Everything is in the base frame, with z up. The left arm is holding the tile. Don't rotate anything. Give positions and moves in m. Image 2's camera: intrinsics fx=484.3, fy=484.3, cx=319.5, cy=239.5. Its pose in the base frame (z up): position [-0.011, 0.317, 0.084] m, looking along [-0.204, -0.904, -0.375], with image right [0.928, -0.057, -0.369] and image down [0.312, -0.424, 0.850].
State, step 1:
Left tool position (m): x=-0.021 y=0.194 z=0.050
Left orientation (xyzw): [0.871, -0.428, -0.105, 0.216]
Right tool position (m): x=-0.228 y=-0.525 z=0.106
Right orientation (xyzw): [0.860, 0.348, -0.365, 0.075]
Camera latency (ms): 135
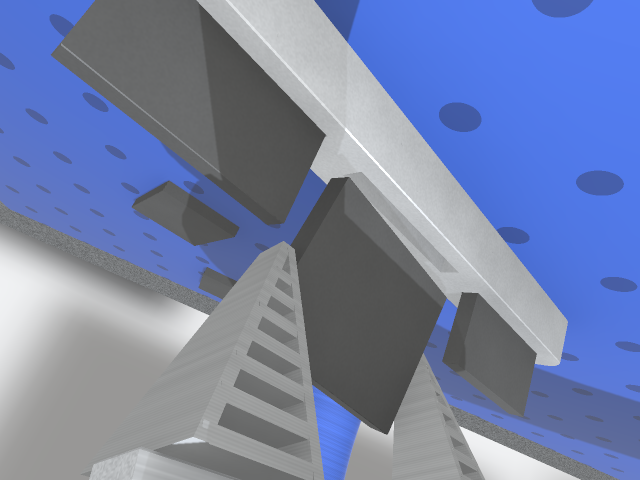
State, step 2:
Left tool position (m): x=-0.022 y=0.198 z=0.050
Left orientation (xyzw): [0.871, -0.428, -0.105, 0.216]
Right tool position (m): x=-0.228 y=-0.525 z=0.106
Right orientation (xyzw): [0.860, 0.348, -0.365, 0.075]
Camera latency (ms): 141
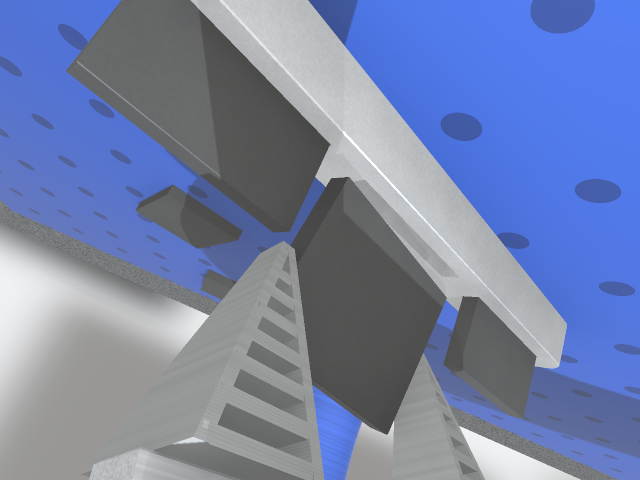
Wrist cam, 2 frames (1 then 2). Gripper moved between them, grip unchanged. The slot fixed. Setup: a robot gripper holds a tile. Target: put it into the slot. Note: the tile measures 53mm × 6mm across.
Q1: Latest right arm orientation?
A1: [0.860, 0.348, -0.365, 0.075]

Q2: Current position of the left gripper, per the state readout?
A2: x=-0.022 y=0.198 z=0.050

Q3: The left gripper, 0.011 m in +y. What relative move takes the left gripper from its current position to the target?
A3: x=0.000 y=0.011 z=0.000
